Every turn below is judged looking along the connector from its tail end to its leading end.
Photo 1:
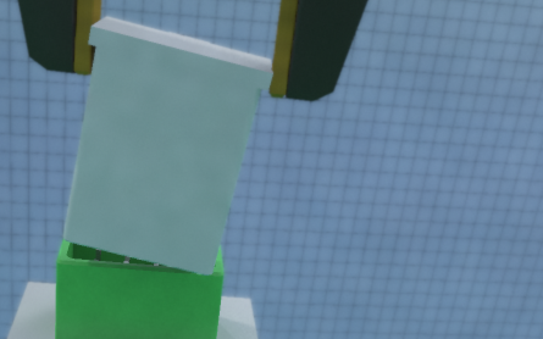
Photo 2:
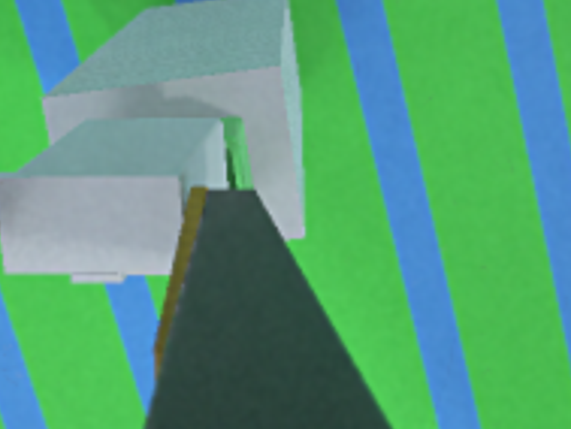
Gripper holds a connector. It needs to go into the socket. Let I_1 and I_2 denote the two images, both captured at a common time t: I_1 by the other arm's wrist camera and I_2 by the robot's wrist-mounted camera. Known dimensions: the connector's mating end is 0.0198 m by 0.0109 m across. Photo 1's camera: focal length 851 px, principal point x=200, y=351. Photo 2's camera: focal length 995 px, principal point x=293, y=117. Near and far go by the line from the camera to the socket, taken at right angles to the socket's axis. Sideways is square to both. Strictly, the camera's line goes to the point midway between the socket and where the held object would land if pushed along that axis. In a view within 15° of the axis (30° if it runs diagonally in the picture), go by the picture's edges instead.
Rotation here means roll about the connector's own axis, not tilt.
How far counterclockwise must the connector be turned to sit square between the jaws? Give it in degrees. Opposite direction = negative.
-3
